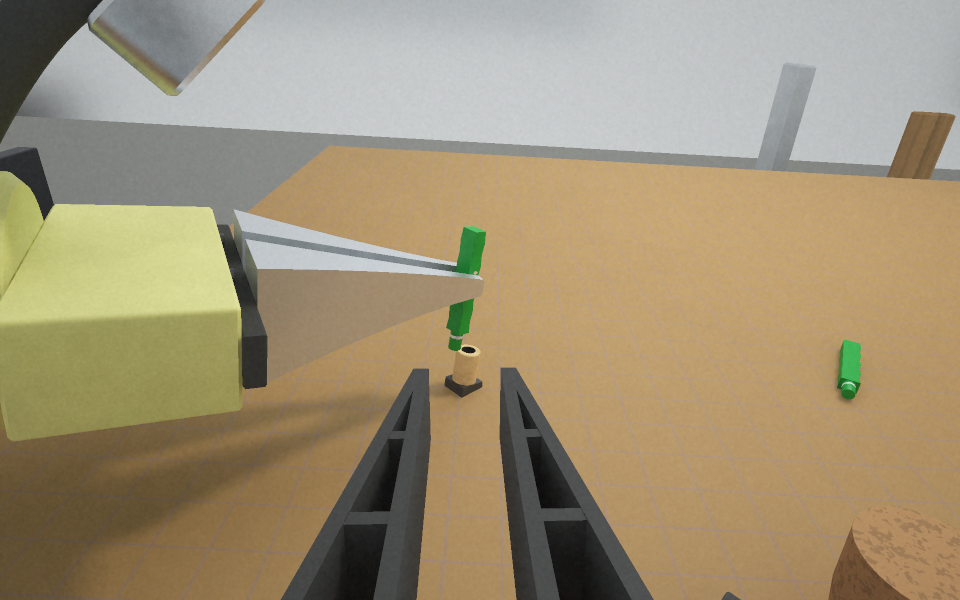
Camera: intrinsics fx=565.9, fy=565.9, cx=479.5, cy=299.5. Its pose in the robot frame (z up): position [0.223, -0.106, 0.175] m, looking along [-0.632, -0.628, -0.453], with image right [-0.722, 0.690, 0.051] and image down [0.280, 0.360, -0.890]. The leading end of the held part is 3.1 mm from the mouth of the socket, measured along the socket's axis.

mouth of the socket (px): (468, 349)
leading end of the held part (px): (454, 348)
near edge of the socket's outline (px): (468, 353)
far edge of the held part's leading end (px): (454, 345)
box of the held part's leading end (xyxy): [448, 345, 460, 351]
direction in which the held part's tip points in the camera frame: [-0.17, 0.92, 0.35]
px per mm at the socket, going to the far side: 1.1
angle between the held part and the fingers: 92 deg
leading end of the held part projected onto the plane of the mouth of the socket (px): (453, 354)
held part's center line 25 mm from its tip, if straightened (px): (462, 293)
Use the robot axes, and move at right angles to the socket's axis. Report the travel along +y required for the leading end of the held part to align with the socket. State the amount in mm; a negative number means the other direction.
0
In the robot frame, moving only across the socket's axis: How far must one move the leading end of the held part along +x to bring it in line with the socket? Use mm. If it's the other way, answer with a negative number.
-9
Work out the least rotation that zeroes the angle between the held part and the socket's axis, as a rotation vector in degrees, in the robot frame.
[1, 2, 0]
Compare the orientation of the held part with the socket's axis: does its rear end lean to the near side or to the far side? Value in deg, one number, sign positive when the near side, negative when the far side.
-1
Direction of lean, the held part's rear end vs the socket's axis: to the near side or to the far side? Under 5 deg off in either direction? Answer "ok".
ok
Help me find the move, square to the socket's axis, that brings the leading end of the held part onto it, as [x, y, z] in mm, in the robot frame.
[-8.7, 0.0, -1.1]
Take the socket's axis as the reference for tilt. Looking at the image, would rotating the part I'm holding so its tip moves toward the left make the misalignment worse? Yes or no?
Yes
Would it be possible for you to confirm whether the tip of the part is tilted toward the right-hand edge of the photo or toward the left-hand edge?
It is tilted toward the left-hand edge.
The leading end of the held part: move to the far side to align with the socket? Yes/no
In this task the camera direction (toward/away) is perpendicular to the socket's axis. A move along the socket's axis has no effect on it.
yes
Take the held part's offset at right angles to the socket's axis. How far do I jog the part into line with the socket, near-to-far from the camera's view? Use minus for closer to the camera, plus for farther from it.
+6 mm
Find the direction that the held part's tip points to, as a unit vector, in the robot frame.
[0.16, -0.01, -0.99]
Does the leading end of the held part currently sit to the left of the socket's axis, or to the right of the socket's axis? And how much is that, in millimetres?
6 mm left
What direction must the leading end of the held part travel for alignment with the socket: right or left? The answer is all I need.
right
